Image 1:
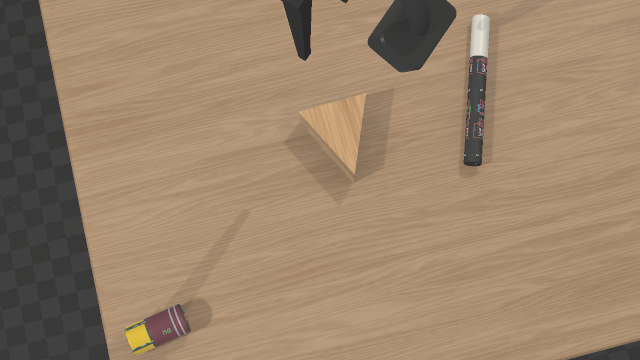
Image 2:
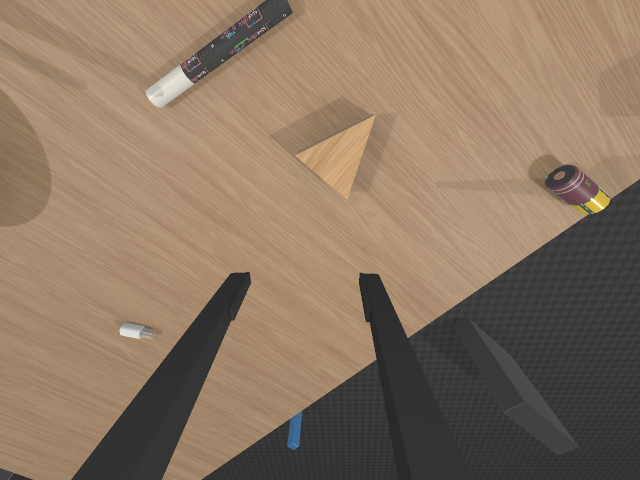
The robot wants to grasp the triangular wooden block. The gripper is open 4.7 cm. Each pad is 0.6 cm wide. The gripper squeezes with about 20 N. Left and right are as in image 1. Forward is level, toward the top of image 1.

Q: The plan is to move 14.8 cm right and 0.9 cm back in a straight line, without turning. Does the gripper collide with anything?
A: No
